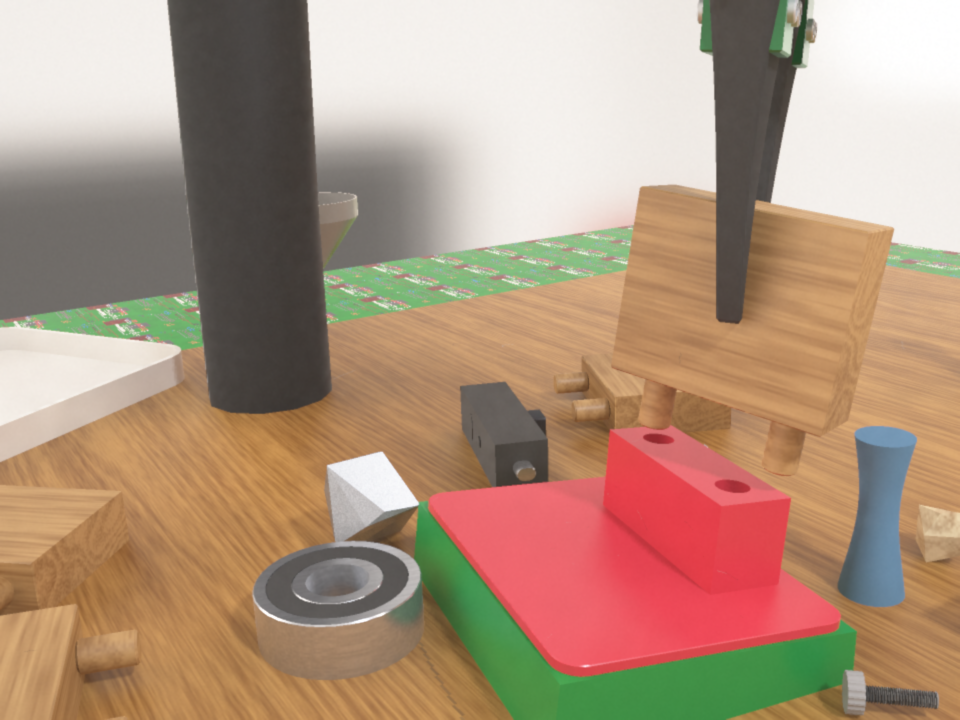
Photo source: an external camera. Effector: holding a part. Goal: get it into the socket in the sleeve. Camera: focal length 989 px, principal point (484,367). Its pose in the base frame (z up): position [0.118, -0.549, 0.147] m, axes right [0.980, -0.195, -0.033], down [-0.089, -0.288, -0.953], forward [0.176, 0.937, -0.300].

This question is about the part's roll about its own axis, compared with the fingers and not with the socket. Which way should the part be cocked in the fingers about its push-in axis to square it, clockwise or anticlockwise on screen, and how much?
anticlockwise, 17°
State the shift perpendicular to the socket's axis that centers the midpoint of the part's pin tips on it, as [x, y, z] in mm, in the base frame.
[-1.6, 7.8, 0.0]
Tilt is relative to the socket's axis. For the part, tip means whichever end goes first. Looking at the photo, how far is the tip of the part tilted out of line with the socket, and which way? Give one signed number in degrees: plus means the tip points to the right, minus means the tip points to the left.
-4°
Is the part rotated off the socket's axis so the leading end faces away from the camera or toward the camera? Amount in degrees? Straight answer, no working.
Away, 1°
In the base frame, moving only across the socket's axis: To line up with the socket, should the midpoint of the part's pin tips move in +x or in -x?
-x
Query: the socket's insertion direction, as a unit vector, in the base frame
[-0.09, -0.02, -1.00]
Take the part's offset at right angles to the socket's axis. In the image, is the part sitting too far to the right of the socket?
Yes
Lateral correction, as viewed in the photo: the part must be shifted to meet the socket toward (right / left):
Left
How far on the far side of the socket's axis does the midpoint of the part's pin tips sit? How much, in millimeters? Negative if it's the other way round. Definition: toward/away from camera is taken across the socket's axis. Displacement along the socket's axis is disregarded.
-6.3
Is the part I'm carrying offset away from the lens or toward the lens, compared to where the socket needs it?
It's offset toward the lens.
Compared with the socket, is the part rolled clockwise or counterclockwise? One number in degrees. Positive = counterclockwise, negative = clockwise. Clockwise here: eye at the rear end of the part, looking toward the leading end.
29
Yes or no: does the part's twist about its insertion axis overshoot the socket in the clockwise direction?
No
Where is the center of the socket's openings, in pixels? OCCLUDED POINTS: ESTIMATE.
(693,461)
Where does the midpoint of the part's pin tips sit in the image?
(713,446)
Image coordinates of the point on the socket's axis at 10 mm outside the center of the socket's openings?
(697,425)
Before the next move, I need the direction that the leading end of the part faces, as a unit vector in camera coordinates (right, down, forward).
[-0.11, 0.95, 0.30]
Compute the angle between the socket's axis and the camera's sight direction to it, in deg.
70°
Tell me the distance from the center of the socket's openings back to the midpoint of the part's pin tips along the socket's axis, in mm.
7.0 mm
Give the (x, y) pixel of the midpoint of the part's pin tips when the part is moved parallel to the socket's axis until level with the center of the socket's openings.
(710,471)
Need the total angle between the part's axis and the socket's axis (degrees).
4°
